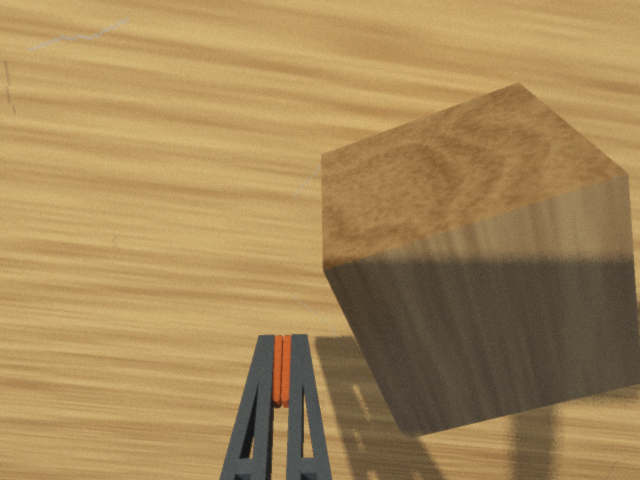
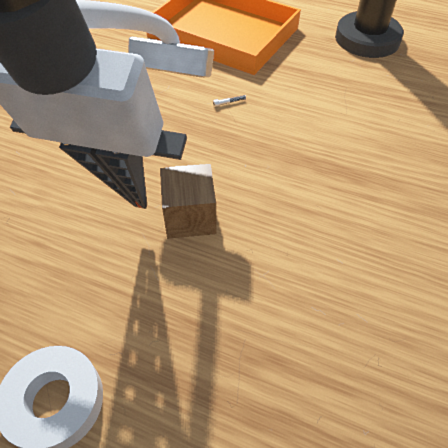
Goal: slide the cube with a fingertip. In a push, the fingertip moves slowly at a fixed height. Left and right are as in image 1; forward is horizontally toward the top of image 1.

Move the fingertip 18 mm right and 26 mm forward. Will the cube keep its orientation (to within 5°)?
No.
